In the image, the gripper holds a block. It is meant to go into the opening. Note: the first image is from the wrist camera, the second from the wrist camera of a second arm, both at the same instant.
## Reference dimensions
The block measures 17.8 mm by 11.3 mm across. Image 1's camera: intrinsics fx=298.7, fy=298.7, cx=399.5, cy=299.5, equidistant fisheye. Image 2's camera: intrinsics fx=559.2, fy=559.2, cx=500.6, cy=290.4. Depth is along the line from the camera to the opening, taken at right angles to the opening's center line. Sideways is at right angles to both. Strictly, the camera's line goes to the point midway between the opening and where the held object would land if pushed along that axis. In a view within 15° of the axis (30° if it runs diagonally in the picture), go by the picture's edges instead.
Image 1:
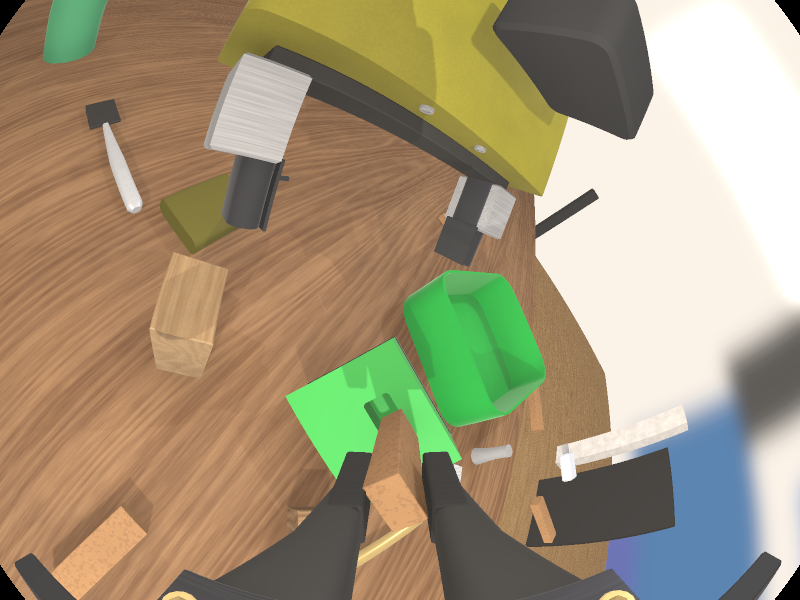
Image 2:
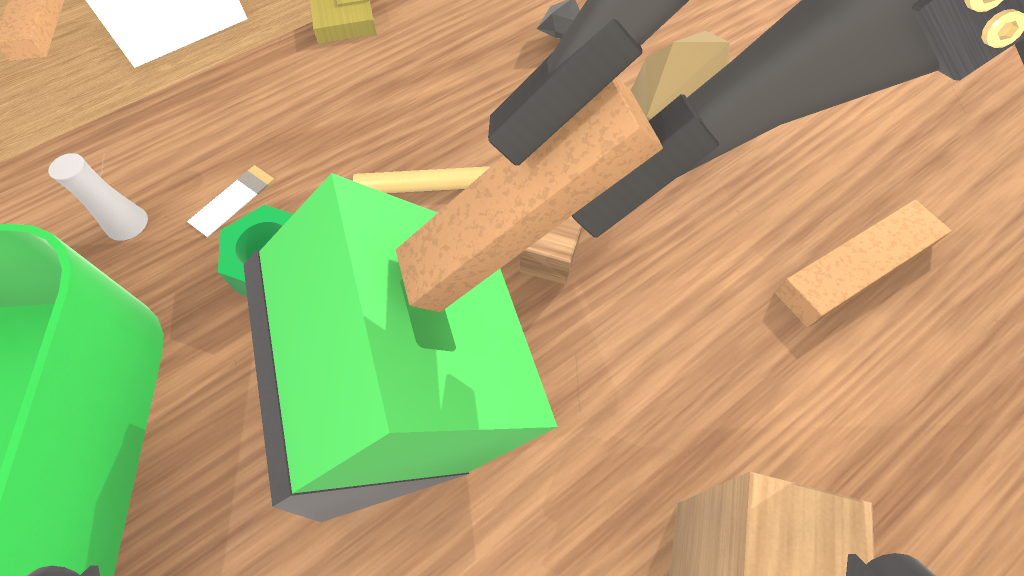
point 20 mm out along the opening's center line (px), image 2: (479, 276)
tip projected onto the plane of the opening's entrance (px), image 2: (411, 286)
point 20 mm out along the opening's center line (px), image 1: (382, 428)
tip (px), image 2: (417, 281)
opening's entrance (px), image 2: (428, 314)
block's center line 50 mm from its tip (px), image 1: (397, 473)
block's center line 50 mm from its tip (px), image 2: (560, 166)
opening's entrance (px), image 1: (385, 416)
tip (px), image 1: (399, 428)
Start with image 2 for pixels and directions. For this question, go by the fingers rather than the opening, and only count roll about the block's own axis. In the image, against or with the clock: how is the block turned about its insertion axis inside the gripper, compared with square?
against the clock
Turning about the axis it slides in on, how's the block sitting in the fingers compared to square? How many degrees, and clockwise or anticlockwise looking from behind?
28 degrees anticlockwise
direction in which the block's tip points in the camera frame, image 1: [0.02, 0.11, 0.99]
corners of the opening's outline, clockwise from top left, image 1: (362, 404), (387, 391), (408, 426), (383, 439)
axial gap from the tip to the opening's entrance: 2.8 mm
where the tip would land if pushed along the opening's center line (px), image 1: (399, 426)
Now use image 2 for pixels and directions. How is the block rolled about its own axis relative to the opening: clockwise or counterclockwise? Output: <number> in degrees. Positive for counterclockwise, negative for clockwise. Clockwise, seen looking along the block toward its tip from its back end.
-1
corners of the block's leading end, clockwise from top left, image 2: (394, 249), (425, 258), (440, 313), (408, 306)
